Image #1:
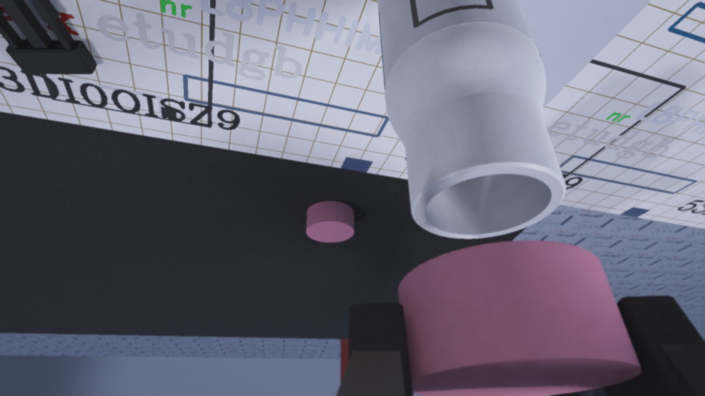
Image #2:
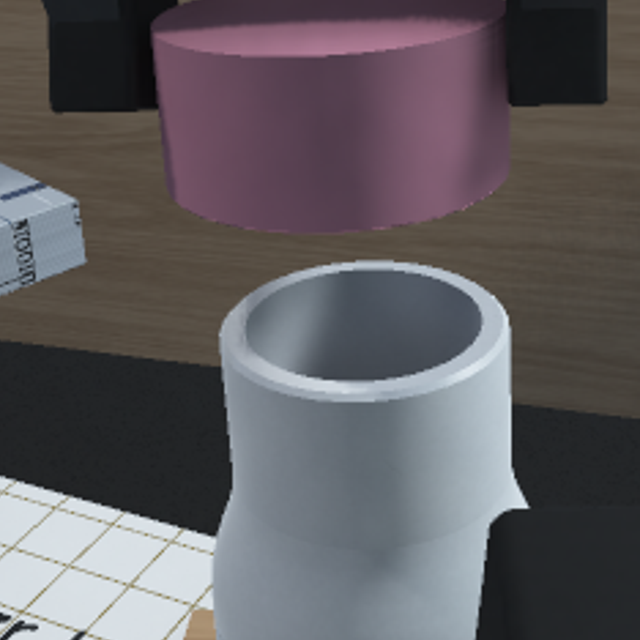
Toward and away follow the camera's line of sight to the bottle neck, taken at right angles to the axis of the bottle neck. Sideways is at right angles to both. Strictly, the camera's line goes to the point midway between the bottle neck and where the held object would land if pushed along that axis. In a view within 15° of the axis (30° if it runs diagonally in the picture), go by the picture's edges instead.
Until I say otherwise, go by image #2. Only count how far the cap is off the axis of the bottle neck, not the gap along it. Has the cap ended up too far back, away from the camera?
Yes

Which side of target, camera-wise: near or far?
Far.

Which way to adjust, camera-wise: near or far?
Near.

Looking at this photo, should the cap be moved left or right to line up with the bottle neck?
It should be moved right.

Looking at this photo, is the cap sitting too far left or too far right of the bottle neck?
It's sitting too far left.

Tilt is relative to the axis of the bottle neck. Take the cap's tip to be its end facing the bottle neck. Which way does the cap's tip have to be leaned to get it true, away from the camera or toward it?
Away

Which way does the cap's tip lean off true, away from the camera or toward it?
Toward

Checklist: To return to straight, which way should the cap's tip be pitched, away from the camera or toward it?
The tip should be pitched 2° away from the camera.
